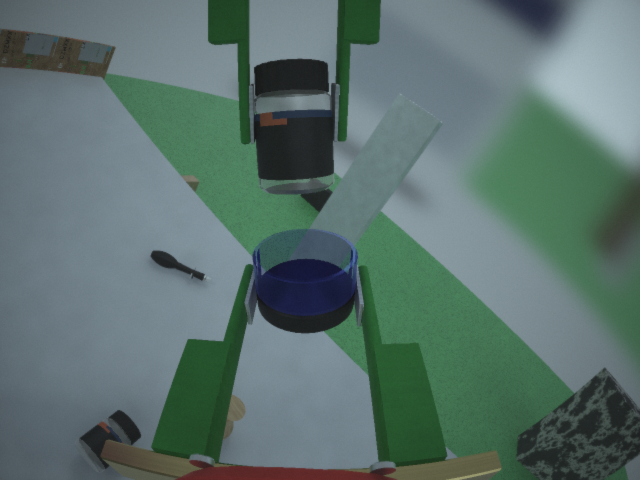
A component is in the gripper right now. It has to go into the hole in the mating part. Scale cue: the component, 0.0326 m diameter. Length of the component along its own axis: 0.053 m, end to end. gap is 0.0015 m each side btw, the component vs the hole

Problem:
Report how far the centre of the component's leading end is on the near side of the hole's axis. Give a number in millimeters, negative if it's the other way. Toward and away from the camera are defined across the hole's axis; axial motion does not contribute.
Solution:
-31.2

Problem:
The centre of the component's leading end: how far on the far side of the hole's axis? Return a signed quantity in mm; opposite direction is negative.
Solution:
31.2

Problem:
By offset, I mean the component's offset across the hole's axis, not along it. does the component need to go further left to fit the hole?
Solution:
no

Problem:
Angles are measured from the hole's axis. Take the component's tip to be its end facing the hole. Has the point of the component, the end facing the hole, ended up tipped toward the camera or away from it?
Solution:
Toward the camera

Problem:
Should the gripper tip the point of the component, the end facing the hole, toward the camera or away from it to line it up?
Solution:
Away from it

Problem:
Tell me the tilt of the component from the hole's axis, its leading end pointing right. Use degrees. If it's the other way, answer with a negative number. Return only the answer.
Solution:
2

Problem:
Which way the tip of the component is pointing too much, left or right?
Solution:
It points too much to the right.
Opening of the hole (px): (305, 251)
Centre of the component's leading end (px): (297, 187)
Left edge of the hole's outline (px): (257, 252)
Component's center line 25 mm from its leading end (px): (293, 130)
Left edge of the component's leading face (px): (264, 189)
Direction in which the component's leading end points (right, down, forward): [0.04, 0.94, 0.33]
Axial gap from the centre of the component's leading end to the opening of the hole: 13.9 mm
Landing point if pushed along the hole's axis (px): (297, 216)
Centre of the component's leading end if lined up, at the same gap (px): (304, 217)
